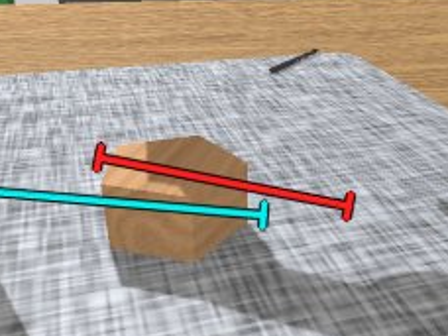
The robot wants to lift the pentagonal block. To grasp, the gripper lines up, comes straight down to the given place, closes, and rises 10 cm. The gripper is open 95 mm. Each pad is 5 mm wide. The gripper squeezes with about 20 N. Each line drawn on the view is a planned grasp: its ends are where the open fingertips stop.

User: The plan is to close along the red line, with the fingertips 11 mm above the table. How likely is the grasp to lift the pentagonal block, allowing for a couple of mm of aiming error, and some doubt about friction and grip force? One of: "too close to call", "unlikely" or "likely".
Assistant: unlikely
